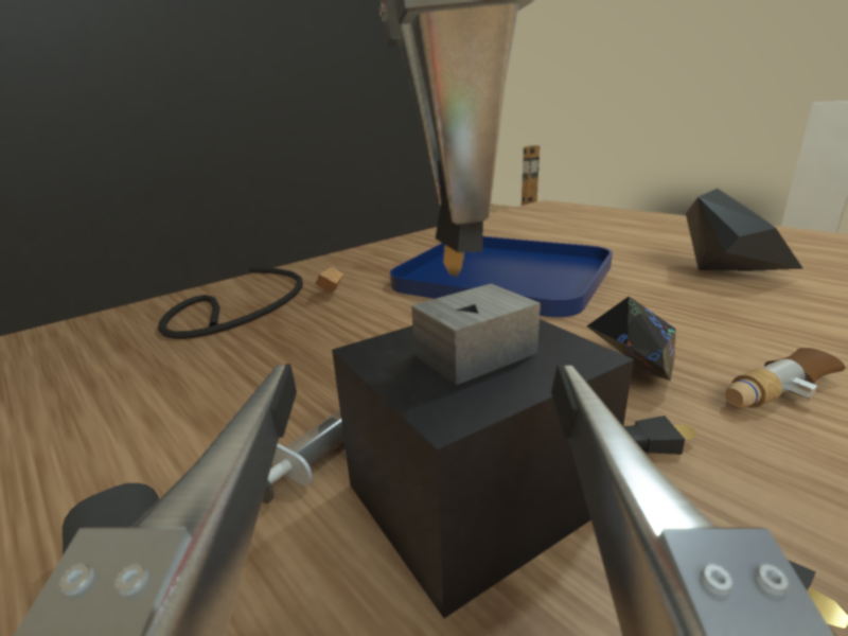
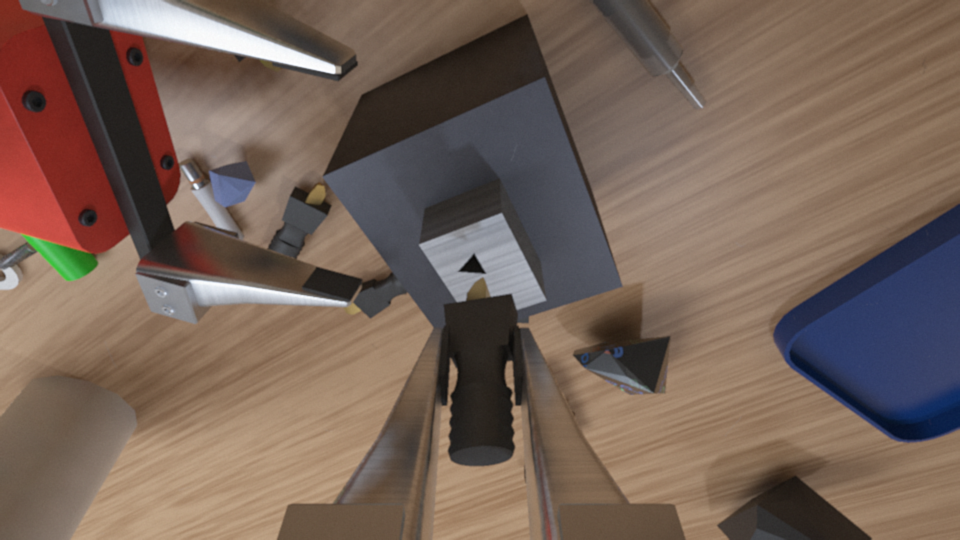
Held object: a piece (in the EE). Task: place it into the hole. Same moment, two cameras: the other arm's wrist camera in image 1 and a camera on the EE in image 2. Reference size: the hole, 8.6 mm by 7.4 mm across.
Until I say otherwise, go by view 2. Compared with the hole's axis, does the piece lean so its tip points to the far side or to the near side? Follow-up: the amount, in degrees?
6 deg to the near side
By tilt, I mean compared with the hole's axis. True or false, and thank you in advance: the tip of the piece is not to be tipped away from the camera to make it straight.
False
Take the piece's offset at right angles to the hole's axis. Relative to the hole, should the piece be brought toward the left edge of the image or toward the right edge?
It should be brought toward the left edge.
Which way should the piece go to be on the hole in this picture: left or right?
left
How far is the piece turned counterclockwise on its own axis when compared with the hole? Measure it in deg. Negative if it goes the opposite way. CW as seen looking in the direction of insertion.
-11
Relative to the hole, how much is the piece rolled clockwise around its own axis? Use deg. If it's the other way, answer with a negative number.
11
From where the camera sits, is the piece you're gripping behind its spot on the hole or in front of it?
In front
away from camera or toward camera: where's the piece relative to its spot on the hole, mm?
toward camera, 4.1 mm
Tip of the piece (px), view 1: [455, 275]
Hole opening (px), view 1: [469, 309]
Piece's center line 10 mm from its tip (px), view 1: [457, 244]
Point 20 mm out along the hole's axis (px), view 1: [469, 249]
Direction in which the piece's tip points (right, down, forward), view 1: [-0.06, 0.92, 0.38]
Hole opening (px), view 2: [472, 266]
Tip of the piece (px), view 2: [481, 280]
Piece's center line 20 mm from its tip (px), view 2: [481, 341]
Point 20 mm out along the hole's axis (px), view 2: [471, 315]
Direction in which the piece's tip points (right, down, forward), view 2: [0.00, -0.72, 0.69]
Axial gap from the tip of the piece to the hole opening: 11.1 mm
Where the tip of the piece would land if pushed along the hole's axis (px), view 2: [481, 255]
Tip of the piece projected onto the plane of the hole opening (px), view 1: [455, 307]
